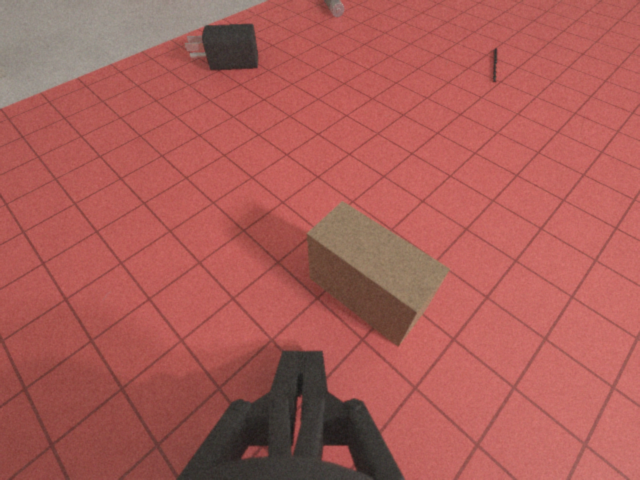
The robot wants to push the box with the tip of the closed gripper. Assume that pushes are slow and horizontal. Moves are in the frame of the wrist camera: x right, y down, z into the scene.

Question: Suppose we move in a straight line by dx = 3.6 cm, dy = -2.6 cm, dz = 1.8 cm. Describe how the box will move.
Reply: It slides, and turns counterclockwise by about 30° (seen from above).
